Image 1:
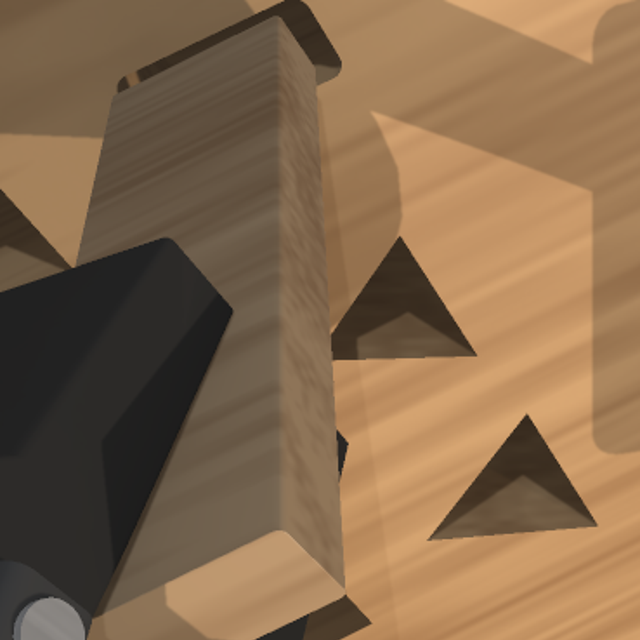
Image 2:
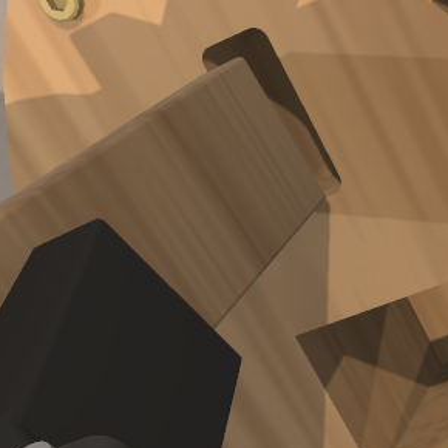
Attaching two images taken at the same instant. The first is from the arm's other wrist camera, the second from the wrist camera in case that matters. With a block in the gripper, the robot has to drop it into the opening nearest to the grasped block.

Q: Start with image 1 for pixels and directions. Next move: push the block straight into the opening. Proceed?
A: Not yet. Swing the block's tail end 3° to the near side, pivoting on its tip. Move the block 1.8 mm right. Then slide it straight in.
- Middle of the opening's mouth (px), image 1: (231, 77)
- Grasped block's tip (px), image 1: (215, 84)
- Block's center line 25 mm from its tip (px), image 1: (207, 188)
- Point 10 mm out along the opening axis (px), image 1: (232, 110)
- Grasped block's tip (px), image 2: (262, 139)
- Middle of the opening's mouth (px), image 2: (273, 121)
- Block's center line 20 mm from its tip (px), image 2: (206, 189)
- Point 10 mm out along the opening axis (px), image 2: (244, 140)
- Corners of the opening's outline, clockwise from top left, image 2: (196, 52), (260, 22), (346, 188), (284, 213)
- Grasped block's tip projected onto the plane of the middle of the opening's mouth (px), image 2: (271, 134)
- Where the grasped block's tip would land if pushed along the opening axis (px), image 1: (215, 74)
